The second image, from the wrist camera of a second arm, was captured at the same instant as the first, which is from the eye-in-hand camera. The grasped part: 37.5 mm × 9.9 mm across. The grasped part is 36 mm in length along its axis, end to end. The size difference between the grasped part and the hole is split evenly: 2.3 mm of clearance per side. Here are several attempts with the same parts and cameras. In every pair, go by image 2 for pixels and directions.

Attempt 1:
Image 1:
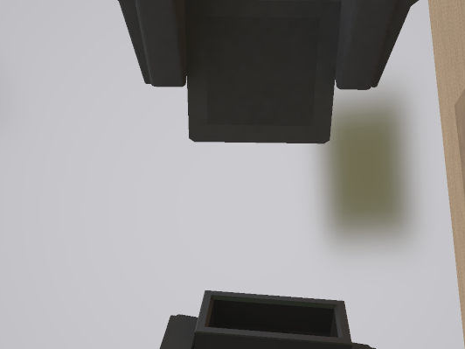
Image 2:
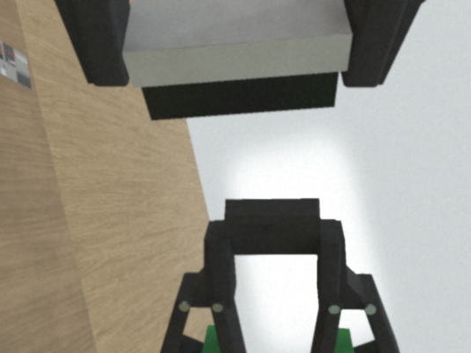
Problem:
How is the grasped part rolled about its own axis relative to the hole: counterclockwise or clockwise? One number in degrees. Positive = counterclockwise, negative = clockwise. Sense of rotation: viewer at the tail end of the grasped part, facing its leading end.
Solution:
4.2

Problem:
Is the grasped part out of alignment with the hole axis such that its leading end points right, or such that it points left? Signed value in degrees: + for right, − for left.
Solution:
-1.7

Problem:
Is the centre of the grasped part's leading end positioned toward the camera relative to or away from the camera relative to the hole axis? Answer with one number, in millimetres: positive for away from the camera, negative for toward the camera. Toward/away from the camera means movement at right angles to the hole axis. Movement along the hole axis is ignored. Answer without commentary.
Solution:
0

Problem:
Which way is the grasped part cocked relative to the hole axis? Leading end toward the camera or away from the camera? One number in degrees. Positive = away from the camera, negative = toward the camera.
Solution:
-4.9
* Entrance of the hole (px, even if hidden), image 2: (240, 87)
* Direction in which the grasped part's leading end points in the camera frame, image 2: [-0.12, -0.49, -0.86]

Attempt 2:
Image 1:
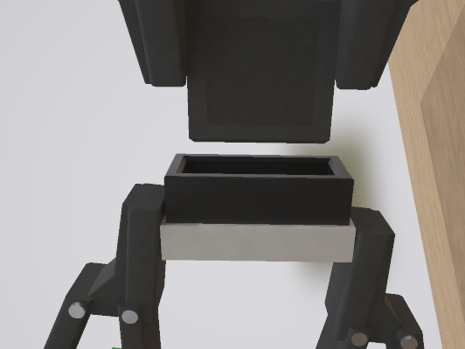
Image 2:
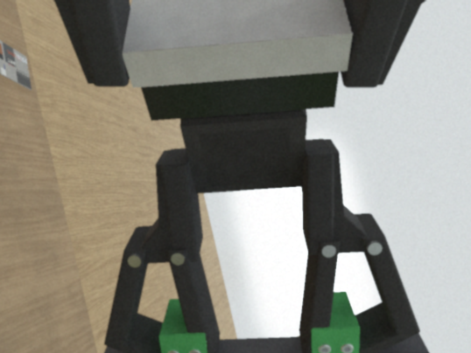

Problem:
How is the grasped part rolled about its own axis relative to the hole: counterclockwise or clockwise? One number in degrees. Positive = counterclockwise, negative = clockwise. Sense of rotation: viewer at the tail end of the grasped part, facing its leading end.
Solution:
0.0

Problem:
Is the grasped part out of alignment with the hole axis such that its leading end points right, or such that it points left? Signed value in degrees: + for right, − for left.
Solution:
0.0

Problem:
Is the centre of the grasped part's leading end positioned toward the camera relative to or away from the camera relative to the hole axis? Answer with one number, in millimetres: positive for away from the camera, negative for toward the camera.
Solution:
0

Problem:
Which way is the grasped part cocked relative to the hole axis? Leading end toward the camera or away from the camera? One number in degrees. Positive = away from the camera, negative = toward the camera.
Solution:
0.0
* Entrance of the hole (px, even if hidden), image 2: (240, 87)
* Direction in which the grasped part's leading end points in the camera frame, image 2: [-0.09, -0.57, -0.82]

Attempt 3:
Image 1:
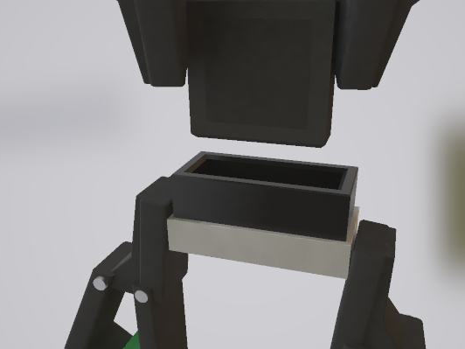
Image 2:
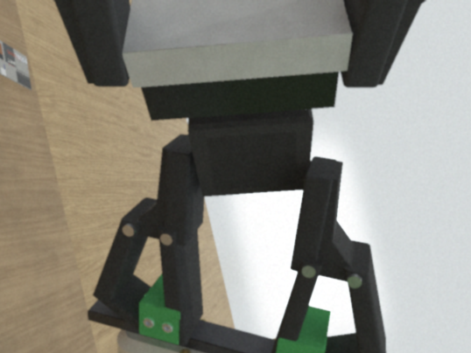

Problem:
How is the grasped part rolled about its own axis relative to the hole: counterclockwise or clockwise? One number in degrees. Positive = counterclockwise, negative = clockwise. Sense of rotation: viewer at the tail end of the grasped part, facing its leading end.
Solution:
0.0

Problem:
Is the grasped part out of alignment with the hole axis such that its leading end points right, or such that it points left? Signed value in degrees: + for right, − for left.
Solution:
-0.1

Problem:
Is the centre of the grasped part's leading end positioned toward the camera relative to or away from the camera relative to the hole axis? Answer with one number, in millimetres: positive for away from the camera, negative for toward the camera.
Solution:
0

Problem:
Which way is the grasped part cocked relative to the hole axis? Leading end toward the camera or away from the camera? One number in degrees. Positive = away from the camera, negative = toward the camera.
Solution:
0.0
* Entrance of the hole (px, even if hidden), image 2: (240, 87)
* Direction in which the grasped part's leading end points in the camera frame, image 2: [-0.10, -0.57, -0.82]

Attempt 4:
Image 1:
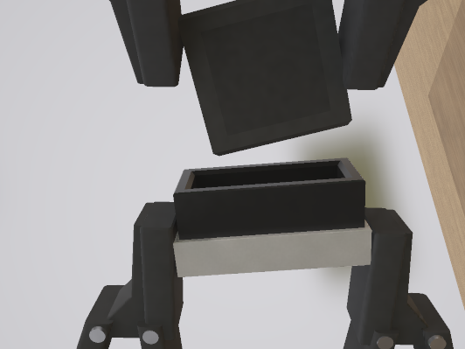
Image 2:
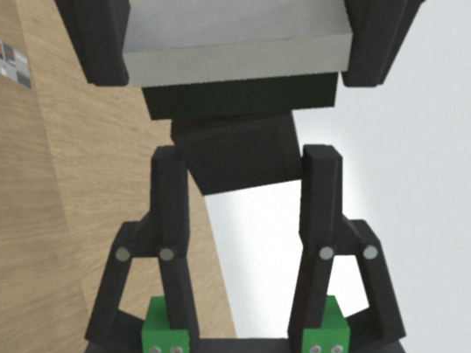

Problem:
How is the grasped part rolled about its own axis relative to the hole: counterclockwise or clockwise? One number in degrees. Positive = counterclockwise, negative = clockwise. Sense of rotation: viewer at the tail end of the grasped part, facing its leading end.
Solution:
0.0

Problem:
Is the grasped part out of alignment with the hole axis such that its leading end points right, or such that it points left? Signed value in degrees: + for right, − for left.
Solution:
-9.6

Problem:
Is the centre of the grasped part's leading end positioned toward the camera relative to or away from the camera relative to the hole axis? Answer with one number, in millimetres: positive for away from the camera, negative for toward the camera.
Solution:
1

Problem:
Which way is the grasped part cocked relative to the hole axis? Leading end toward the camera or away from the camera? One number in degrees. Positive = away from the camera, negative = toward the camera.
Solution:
-1.4
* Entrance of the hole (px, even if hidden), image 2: (240, 87)
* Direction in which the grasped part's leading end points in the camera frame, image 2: [-0.26, -0.52, -0.81]
